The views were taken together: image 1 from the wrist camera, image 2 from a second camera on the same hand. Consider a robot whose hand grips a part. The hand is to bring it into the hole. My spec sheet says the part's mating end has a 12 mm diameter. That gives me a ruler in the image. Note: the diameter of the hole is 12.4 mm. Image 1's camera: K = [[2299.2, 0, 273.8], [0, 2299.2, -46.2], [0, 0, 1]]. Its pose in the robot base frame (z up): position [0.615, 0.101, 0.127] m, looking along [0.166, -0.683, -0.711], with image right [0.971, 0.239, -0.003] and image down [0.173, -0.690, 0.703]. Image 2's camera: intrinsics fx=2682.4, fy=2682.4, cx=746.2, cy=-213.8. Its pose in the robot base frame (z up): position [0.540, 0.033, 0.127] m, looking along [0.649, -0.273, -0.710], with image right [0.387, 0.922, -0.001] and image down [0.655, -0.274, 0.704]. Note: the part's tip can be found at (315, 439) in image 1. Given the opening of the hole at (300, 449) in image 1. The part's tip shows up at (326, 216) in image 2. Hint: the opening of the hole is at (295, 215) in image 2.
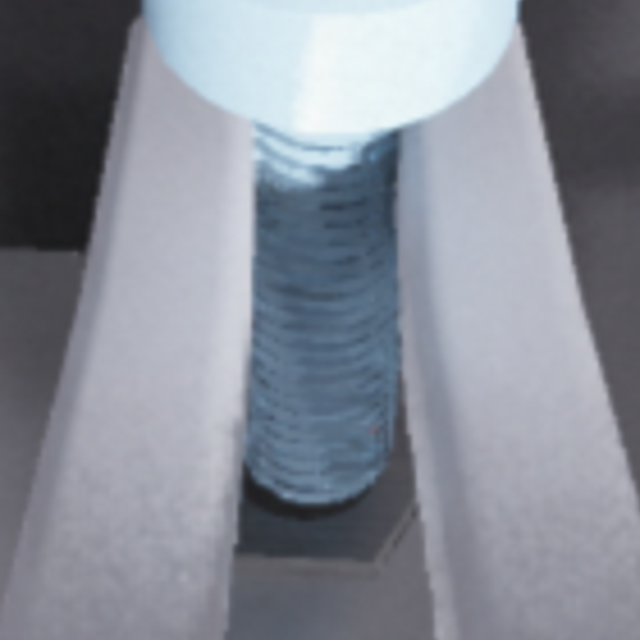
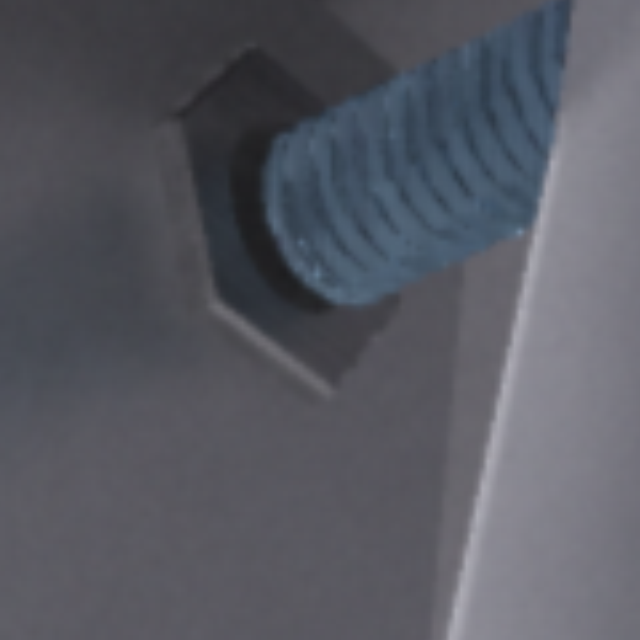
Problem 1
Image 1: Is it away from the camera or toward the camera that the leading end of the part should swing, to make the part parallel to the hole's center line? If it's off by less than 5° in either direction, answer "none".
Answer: none
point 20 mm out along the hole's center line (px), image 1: (327, 290)
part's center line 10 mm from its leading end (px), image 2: (450, 157)
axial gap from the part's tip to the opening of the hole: 1.6 mm
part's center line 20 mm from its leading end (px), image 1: (320, 279)
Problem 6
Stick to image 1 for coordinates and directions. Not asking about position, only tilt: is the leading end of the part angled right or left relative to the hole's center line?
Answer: right
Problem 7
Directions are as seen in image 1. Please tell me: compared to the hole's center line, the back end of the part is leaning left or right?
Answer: left
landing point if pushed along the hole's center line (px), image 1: (313, 451)
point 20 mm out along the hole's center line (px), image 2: (565, 108)
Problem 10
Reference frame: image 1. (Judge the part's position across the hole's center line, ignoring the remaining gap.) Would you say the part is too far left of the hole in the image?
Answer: No
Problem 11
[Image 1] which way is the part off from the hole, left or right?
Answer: right
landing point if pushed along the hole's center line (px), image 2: (305, 224)
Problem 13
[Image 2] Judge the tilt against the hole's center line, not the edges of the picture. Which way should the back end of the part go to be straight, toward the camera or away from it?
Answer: Away from the camera, by 4°.
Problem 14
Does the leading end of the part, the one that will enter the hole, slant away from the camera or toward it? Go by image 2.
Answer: away
